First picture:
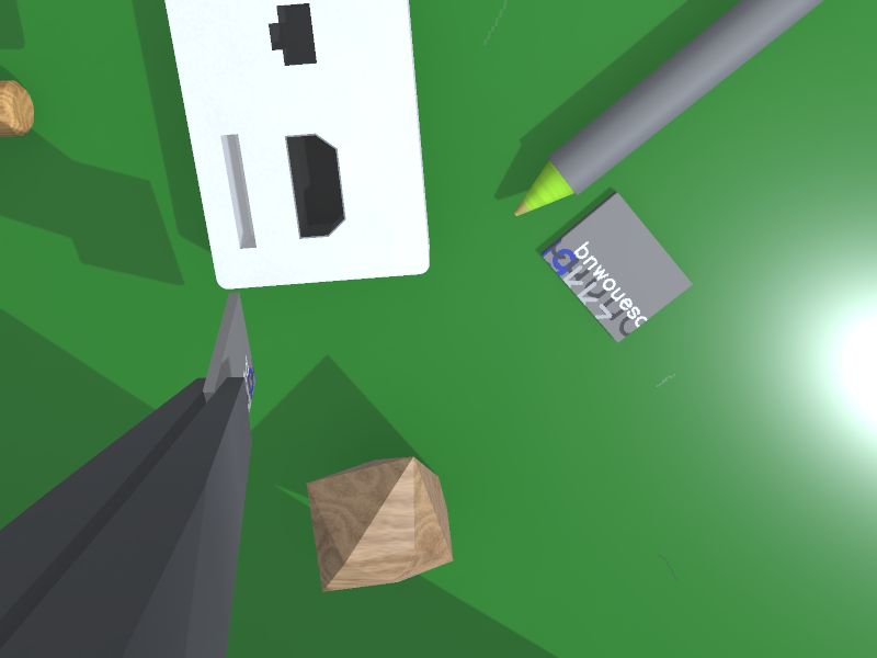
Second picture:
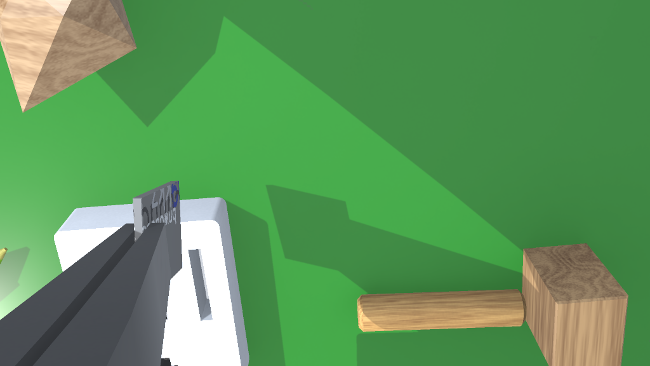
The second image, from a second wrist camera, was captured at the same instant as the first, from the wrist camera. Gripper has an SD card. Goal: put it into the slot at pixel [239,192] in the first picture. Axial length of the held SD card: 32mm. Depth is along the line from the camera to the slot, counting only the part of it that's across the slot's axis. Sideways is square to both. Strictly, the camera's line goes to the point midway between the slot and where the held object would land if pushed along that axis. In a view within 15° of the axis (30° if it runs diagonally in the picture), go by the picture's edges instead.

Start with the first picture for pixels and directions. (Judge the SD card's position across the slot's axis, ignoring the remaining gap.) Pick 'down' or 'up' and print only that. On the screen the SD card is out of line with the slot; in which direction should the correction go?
up

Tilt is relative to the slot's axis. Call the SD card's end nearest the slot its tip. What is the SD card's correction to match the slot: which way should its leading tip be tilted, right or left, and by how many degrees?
Right, 3 degrees

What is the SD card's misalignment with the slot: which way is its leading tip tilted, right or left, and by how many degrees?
Left, 3 degrees

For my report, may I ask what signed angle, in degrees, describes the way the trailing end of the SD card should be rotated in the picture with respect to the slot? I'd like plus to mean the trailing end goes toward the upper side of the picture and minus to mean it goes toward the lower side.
+16°

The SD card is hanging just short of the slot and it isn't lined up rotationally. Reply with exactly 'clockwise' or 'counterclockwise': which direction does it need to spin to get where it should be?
counterclockwise

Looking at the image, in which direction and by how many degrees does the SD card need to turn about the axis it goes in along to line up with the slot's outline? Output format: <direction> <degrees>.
counterclockwise 3

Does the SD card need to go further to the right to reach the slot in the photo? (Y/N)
N

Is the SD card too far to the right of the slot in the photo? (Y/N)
Y

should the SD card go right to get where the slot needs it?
no
